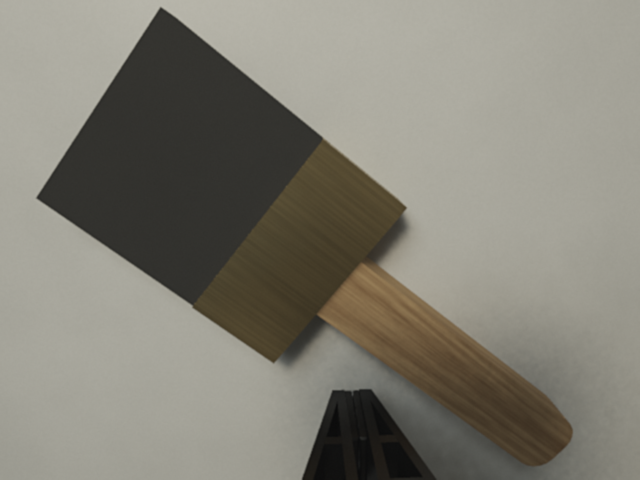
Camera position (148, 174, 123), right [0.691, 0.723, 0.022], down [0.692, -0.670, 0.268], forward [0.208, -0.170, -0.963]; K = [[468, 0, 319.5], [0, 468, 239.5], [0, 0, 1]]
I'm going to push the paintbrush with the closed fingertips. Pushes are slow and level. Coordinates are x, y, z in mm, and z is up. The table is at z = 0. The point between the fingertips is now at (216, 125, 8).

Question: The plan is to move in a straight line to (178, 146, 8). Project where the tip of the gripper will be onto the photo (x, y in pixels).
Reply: (311, 272)

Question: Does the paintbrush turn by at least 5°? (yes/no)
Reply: no
